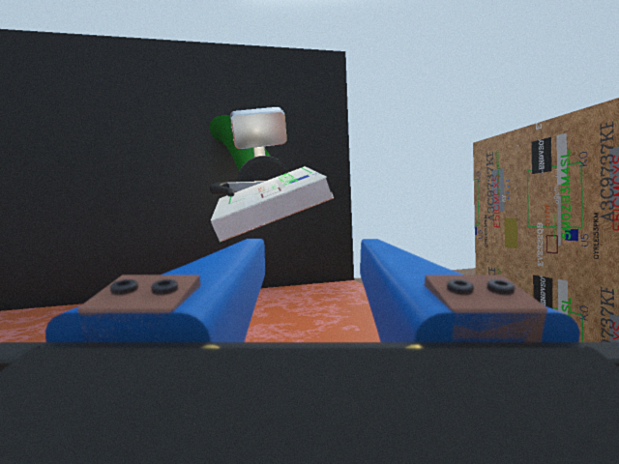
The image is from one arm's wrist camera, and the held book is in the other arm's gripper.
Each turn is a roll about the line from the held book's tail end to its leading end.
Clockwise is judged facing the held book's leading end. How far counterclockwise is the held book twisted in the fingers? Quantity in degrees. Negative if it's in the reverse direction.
19

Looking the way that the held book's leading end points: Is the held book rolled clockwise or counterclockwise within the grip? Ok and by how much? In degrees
Clockwise, 19°
